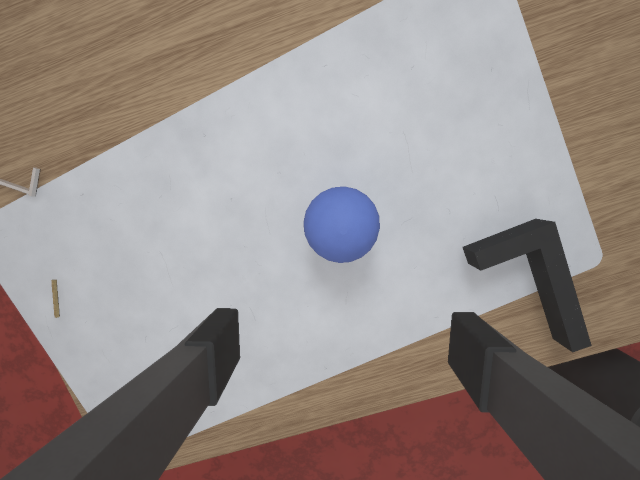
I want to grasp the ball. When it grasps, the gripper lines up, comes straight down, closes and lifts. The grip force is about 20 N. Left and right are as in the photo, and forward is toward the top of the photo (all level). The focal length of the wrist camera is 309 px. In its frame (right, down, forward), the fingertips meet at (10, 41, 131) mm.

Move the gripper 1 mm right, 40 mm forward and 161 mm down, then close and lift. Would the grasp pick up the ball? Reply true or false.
true

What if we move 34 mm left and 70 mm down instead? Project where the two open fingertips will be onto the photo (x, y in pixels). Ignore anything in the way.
(219, 282) and (355, 284)
